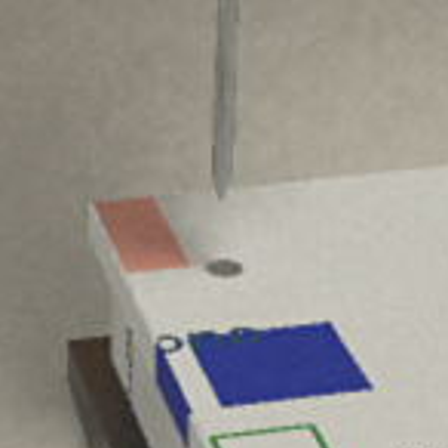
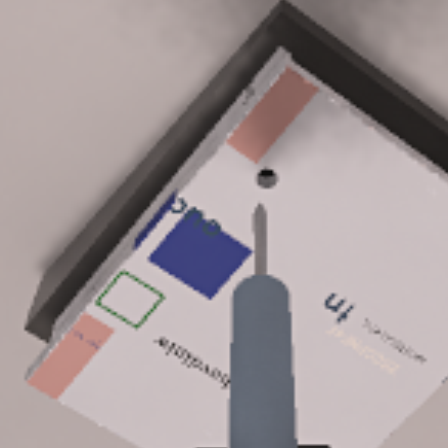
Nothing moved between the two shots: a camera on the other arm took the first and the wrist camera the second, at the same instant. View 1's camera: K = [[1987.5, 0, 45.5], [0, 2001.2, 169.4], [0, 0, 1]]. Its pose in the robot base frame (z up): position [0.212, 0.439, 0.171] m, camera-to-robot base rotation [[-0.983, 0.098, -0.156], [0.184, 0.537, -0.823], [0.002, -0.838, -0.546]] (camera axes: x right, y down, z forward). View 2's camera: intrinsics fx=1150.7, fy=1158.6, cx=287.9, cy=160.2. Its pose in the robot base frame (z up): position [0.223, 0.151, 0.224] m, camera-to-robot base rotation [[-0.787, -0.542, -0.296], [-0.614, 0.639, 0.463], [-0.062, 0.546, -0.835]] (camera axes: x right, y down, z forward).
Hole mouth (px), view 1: [224, 268]
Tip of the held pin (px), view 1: [221, 201]
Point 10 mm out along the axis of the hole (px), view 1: [225, 189]
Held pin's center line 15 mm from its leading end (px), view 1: [225, 77]
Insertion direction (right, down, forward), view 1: [0.03, 0.91, 0.42]
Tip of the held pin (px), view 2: [260, 203]
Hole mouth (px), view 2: [266, 178]
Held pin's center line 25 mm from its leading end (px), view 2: [260, 277]
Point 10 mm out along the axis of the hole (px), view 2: [267, 203]
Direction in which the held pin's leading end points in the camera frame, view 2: [-0.03, -0.47, 0.88]
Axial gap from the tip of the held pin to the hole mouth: 9.2 mm
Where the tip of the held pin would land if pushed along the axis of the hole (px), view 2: [259, 180]
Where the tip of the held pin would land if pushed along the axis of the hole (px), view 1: [220, 274]
